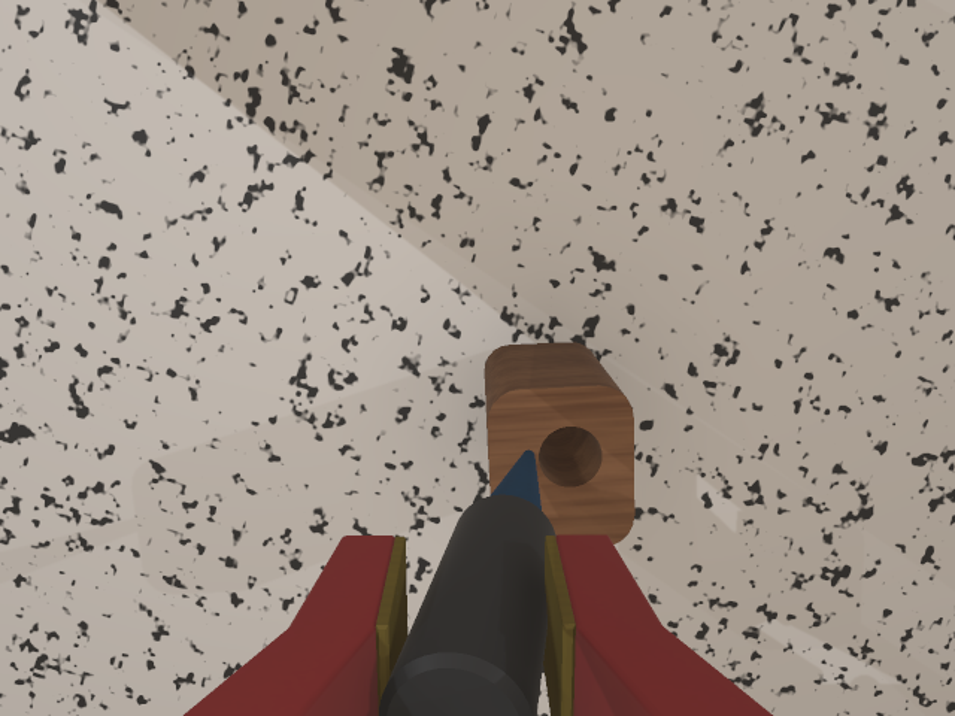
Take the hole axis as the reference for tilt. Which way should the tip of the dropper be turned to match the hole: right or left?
Left
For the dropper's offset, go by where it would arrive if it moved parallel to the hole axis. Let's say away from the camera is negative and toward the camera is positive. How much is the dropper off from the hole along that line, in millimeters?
+2.7 mm
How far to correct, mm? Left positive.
-7.6 mm
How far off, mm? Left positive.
7.6 mm
